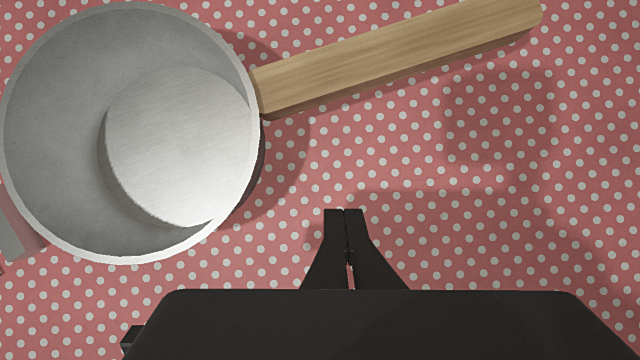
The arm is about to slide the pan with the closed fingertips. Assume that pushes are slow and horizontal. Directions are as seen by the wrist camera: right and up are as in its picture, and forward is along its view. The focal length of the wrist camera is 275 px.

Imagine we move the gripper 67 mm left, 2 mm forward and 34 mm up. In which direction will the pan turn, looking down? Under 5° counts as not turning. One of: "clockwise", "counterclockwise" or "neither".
neither

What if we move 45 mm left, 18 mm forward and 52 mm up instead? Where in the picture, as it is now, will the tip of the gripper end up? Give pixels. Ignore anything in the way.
(260, 118)
